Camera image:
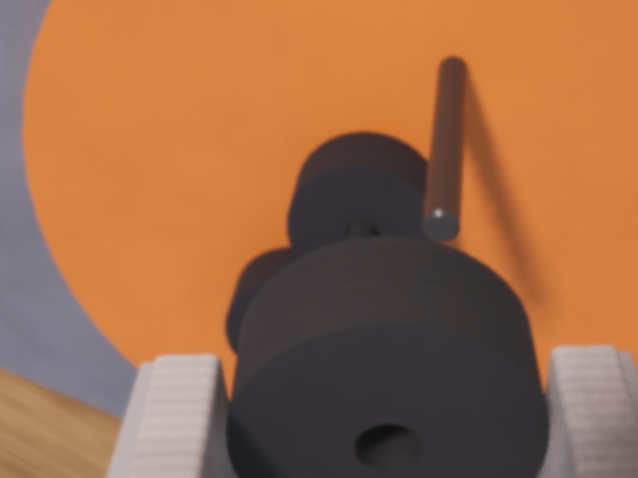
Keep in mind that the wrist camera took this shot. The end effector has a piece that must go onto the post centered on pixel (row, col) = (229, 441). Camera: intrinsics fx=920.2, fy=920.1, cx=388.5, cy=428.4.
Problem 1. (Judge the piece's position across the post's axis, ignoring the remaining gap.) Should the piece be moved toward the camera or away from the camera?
away from the camera
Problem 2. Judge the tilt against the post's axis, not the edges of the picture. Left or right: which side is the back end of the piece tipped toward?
Right
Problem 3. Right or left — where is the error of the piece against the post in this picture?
Left
